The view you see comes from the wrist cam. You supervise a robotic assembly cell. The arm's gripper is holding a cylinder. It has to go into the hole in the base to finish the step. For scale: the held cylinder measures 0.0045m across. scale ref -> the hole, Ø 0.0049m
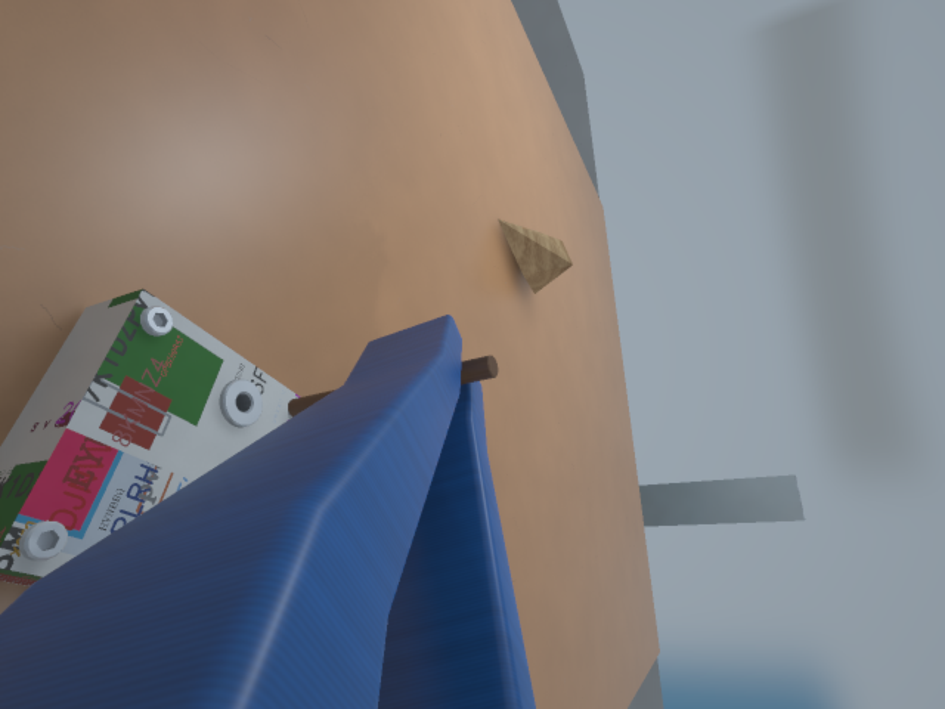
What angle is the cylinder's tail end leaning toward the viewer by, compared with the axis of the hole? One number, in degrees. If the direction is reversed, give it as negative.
1

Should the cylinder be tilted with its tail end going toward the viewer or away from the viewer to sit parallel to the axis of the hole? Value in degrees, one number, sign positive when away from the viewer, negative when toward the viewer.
1

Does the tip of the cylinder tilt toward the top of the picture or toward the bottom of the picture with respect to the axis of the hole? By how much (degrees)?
2° down

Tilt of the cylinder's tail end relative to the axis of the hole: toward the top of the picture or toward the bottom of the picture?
up

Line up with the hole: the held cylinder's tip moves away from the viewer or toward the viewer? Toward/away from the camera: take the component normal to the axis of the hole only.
away

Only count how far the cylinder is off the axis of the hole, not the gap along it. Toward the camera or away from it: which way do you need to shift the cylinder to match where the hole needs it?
Away

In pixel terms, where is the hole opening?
(244, 402)

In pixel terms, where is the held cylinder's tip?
(294, 408)

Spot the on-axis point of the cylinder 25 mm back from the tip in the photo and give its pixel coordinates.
(381, 390)

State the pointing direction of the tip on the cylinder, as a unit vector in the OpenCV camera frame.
[-0.89, 0.20, 0.41]

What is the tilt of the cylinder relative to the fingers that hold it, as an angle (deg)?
73

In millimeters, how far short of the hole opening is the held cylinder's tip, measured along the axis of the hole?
22.8 mm

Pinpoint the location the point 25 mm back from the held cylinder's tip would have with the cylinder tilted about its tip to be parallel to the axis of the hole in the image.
(383, 393)

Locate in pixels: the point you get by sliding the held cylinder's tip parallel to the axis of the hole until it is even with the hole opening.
(224, 420)
